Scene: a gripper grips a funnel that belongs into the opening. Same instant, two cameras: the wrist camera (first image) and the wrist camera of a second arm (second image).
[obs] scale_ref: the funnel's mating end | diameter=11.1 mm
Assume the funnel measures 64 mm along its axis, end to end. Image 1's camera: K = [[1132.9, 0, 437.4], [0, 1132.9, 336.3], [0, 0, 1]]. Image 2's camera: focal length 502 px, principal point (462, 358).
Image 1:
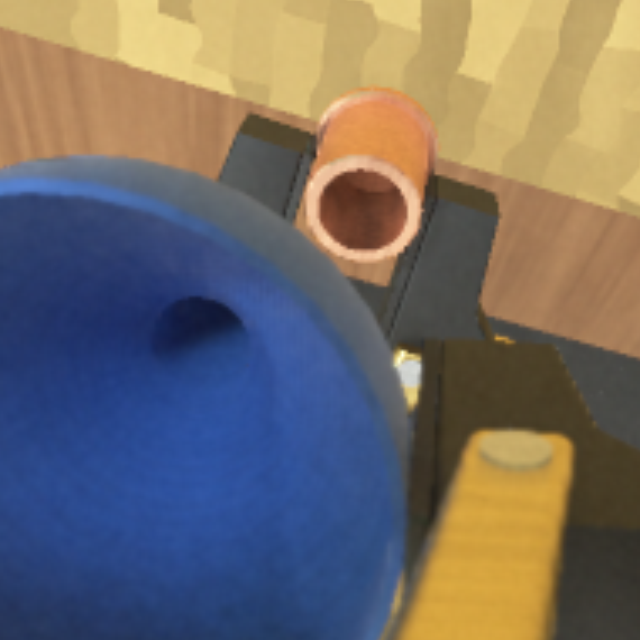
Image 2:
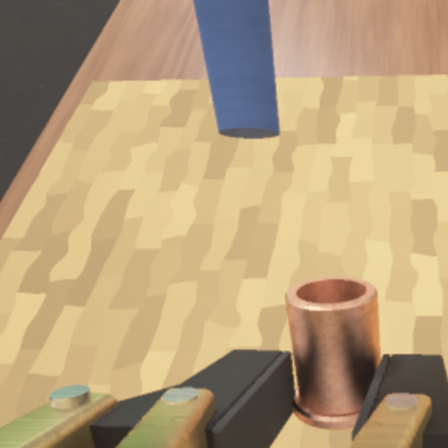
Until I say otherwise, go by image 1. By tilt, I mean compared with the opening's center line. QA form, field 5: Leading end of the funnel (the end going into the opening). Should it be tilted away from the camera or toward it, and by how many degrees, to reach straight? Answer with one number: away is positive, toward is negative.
-14°
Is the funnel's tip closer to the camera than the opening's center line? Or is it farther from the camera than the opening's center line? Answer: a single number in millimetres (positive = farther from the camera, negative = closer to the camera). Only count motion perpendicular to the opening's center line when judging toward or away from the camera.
-0.6
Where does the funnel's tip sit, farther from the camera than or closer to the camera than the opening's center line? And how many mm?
closer, 0.6 mm
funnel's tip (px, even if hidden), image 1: (257, 273)
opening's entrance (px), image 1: (362, 211)
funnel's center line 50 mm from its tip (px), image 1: (132, 433)
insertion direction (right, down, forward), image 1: [0.04, -0.52, 0.85]
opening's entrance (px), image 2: (331, 290)
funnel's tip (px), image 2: (250, 133)
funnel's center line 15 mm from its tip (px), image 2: (234, 23)
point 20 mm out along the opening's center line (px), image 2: (320, 172)
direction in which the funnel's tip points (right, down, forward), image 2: [0.04, 0.97, 0.25]
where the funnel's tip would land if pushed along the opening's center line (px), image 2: (273, 288)
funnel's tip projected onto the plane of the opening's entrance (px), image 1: (289, 184)
